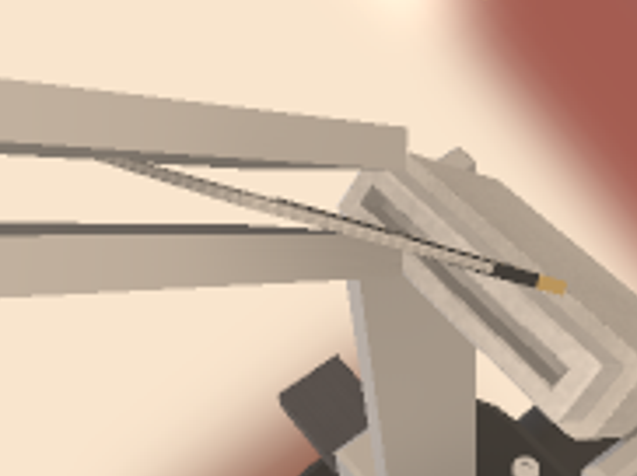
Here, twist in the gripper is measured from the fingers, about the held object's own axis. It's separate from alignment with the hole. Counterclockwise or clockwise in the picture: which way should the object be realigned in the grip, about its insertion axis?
counterclockwise
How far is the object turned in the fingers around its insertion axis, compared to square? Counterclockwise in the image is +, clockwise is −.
-10°
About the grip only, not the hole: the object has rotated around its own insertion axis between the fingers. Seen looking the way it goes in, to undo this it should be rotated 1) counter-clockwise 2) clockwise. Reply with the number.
1
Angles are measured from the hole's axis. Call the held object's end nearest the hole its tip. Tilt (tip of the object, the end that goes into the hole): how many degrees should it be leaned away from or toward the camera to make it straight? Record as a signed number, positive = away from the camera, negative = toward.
6°
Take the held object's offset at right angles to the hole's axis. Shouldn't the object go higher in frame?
No
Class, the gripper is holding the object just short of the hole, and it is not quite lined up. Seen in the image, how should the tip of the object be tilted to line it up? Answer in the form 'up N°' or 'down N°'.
up 3°
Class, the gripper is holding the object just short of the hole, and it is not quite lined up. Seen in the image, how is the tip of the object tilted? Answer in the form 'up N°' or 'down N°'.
down 3°
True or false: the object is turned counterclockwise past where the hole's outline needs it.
True
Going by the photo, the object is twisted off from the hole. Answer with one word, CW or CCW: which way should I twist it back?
CW
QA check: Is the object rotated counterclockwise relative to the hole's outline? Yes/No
Yes
